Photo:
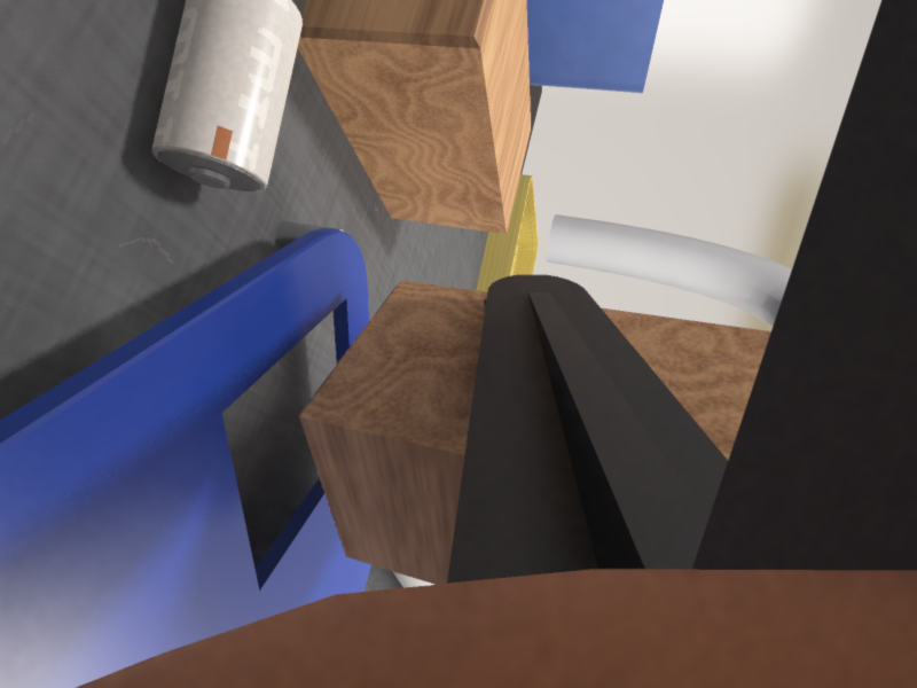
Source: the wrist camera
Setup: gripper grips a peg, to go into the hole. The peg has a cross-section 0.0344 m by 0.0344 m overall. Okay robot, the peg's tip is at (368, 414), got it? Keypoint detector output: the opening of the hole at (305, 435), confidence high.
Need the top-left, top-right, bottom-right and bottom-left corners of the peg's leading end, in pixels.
(393, 288), (411, 414), (341, 545), (298, 414)
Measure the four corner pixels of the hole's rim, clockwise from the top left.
(222, 413), (346, 297), (354, 448), (259, 591)
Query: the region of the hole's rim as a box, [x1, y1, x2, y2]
[222, 297, 354, 591]
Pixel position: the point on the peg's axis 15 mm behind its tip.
(449, 432)
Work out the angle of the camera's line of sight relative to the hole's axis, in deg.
65 degrees
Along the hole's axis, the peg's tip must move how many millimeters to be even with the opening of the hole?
10.4 mm
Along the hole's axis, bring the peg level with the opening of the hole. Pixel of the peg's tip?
(314, 402)
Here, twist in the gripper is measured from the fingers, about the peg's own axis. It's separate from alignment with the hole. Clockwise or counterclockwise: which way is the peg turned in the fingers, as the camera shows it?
counterclockwise
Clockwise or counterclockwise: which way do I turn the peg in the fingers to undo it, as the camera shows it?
clockwise
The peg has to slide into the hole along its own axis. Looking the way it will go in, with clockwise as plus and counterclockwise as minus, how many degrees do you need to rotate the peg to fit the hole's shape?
+10°
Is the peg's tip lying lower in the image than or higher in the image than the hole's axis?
higher
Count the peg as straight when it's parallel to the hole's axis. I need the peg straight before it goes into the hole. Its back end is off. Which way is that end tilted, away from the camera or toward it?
Toward the camera.
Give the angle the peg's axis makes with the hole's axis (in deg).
4 degrees
